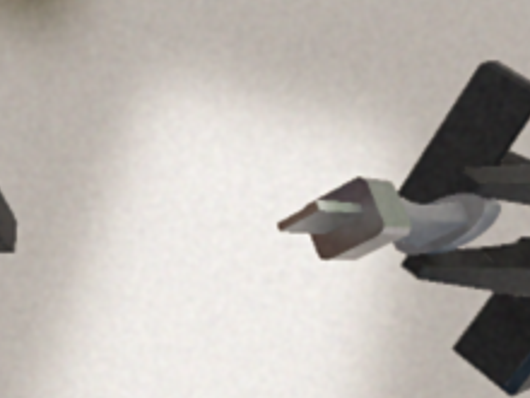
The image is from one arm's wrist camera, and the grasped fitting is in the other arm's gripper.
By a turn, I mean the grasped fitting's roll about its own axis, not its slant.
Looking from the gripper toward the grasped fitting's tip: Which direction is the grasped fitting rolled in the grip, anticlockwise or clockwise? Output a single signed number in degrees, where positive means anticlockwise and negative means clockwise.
29.9
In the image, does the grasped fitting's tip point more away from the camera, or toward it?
Toward
